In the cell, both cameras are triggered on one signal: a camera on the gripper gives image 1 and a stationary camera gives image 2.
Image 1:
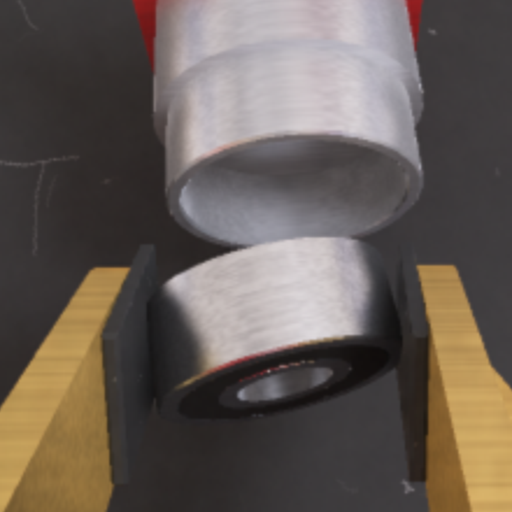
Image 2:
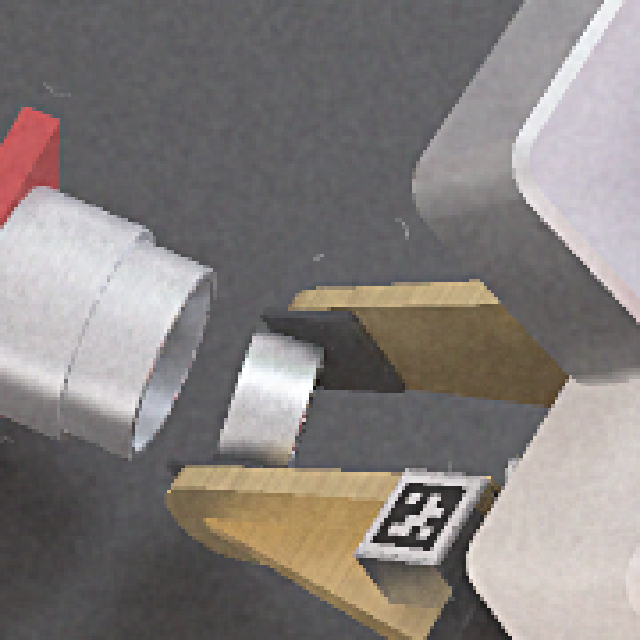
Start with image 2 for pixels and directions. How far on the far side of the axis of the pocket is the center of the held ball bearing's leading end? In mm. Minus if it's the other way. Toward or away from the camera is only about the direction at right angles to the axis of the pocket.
-3
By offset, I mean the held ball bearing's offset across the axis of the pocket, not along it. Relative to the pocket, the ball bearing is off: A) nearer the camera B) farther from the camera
A
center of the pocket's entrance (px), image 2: (173, 365)
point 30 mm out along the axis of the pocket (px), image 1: (313, 425)
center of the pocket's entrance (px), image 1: (296, 198)
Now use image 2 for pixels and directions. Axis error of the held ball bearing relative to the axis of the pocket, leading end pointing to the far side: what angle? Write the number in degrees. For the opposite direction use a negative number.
-6.3
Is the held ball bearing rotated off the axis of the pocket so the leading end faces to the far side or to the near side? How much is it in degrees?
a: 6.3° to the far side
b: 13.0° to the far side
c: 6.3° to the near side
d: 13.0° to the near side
c
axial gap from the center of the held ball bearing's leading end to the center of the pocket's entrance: 13 mm
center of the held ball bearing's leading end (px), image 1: (266, 289)
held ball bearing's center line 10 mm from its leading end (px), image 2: (287, 432)
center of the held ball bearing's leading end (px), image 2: (231, 414)
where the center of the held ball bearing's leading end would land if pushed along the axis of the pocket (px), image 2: (162, 384)
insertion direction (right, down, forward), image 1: [-0.10, -0.79, 0.60]
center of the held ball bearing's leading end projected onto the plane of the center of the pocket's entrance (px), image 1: (261, 198)
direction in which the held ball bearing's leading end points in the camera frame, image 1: [-0.24, -0.80, 0.55]
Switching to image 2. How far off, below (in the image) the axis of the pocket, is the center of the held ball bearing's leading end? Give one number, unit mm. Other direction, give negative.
4
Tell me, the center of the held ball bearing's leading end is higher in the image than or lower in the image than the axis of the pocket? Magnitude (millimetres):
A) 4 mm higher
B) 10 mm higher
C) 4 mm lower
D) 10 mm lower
C
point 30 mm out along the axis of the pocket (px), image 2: (332, 435)
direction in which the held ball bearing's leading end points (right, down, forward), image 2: [-0.95, -0.29, 0.14]
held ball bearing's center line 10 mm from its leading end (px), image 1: (282, 367)
